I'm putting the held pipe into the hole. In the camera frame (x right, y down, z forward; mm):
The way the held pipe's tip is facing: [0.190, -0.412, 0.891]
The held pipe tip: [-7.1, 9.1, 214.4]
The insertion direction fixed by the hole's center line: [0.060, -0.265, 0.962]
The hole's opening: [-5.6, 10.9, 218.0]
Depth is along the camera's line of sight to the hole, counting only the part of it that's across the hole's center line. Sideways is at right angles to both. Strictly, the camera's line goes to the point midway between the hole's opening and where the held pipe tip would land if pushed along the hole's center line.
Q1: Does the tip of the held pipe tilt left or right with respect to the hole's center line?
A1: Right

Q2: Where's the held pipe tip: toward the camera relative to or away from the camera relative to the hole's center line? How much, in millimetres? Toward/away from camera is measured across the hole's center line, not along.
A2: Toward, 2.3 mm

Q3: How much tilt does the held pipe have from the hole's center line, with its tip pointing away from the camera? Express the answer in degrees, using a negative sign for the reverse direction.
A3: -11

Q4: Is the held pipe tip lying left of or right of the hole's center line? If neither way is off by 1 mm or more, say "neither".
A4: Left
